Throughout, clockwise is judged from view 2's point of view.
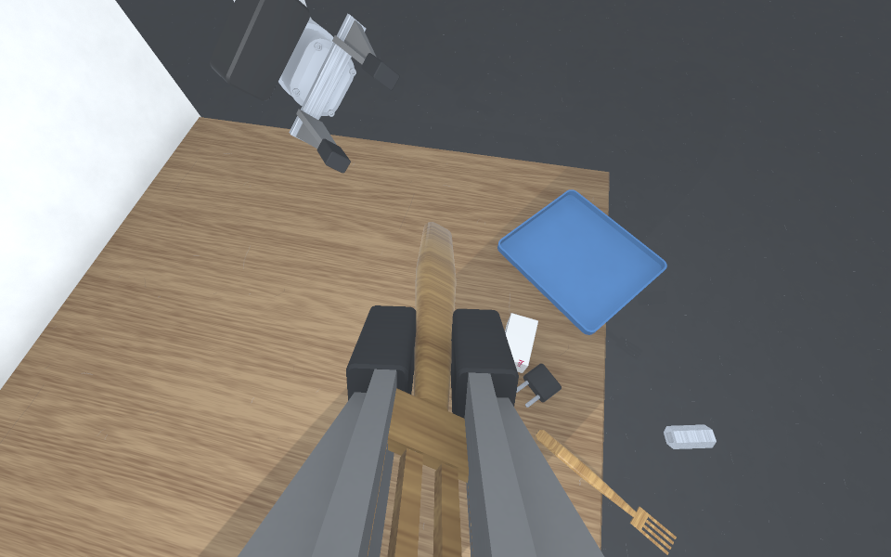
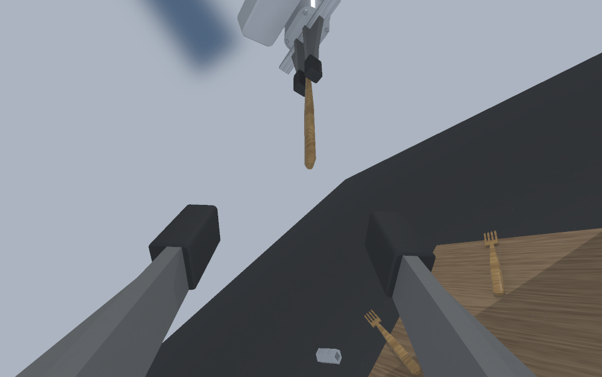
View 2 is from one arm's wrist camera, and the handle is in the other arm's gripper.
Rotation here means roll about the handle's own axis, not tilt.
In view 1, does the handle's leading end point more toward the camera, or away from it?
Away
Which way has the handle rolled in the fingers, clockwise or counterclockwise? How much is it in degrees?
27 degrees counterclockwise
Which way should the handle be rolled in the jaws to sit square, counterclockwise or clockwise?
Clockwise
